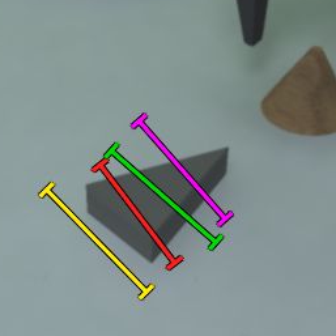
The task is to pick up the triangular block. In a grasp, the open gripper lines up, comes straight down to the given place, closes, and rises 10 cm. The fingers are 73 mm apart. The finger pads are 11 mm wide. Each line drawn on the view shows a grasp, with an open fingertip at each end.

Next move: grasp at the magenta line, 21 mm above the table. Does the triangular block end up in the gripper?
No
